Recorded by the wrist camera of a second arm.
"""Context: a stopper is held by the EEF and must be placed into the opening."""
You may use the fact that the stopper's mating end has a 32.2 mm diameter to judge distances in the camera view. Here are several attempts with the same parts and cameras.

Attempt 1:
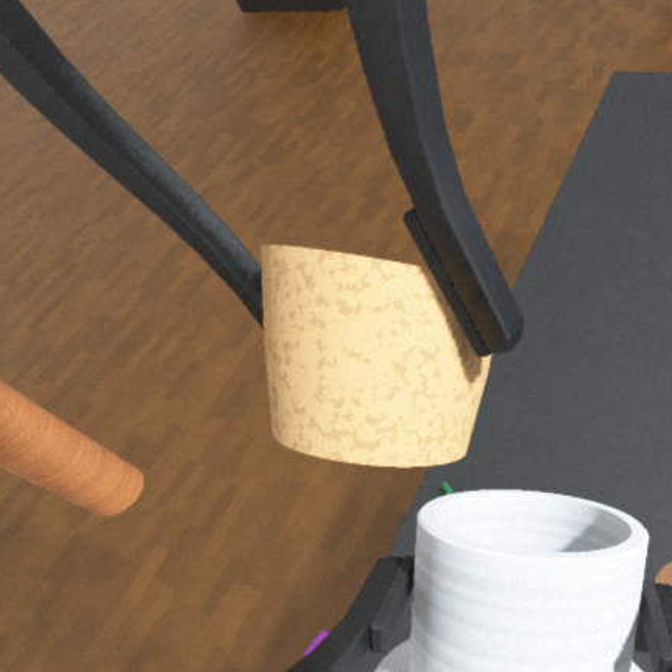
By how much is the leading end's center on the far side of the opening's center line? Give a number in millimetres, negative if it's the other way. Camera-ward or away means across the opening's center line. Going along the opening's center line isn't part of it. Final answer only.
-1.3
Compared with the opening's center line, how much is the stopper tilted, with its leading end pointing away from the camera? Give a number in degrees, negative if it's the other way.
+3.9

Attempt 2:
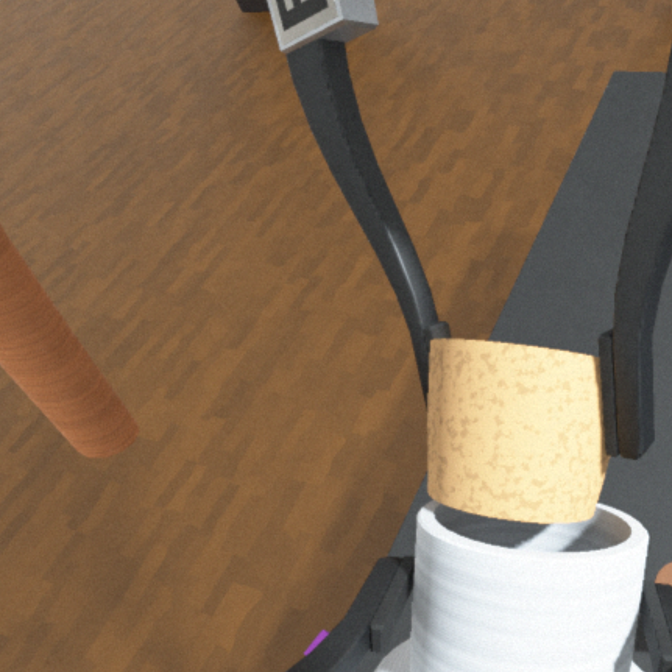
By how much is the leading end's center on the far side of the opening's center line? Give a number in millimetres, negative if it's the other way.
+4.6
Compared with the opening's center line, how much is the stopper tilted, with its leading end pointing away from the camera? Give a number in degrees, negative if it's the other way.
-3.7

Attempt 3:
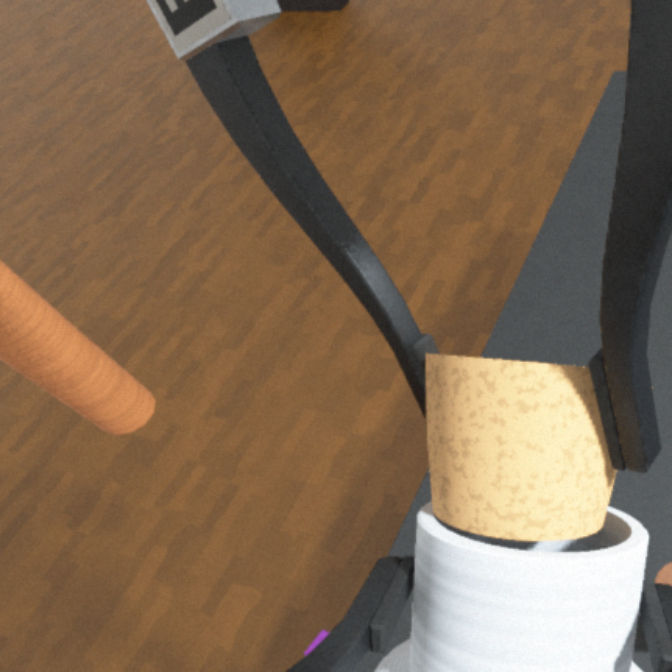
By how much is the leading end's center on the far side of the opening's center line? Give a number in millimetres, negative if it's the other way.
+1.9
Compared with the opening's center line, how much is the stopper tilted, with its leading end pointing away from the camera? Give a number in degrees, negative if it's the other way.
0.0

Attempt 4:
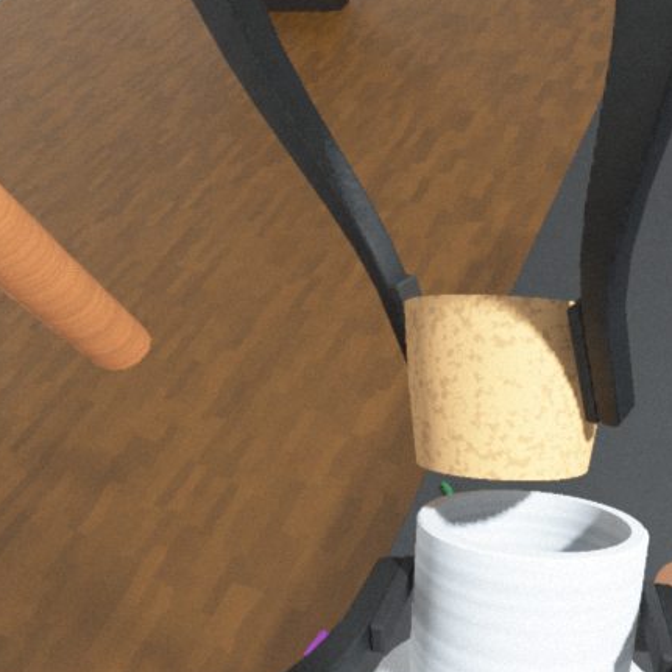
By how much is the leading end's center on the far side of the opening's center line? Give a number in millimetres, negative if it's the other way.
+3.3
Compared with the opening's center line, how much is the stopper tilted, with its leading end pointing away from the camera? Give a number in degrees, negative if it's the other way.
-1.4

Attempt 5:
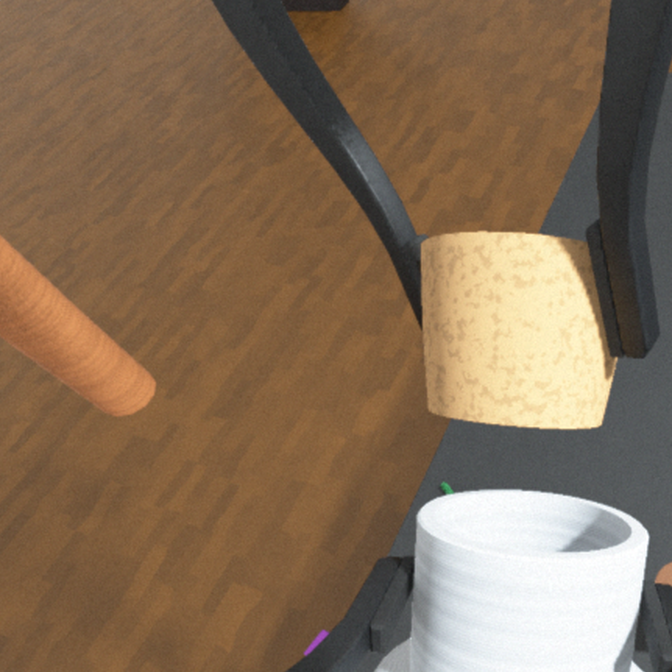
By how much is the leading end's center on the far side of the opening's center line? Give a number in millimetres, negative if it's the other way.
+3.5
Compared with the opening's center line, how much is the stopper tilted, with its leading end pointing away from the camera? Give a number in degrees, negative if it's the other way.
0.0

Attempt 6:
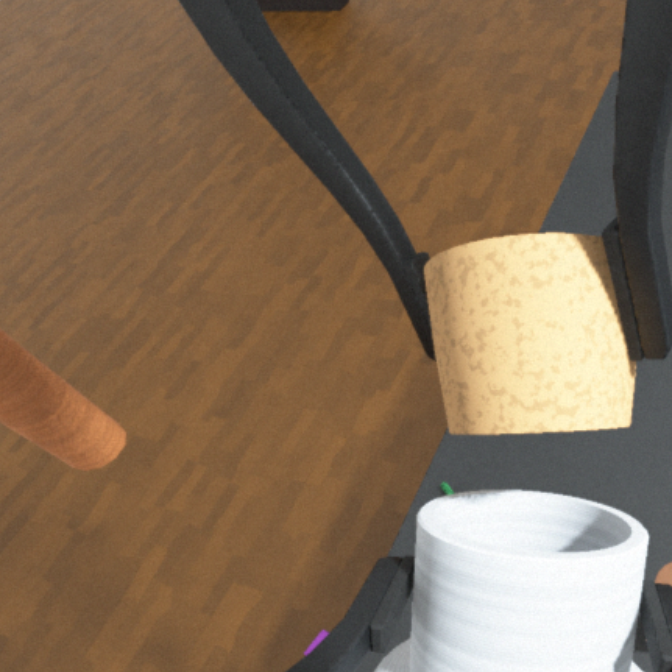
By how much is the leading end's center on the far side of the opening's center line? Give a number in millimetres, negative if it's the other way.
-0.1
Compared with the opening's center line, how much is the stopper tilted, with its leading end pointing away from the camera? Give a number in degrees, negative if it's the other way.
-5.1

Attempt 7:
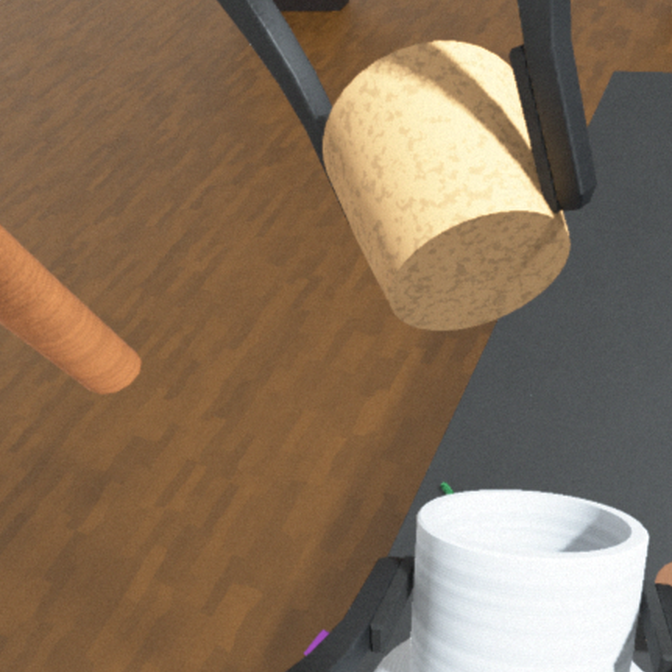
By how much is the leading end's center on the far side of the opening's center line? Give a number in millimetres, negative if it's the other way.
-1.1
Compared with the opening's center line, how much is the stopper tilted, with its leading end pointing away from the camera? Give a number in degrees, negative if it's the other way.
-23.6

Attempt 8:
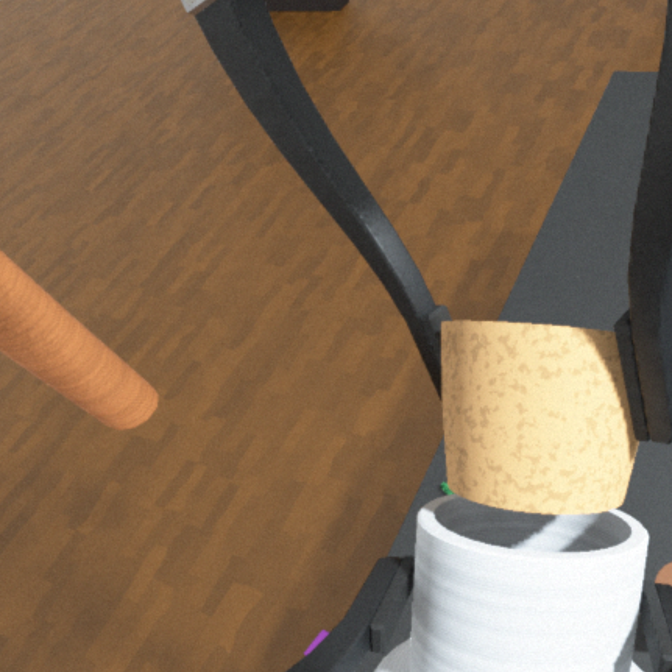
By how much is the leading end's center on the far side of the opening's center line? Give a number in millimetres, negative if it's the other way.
0.0
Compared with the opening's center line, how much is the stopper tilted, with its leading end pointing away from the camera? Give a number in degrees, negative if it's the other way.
0.0
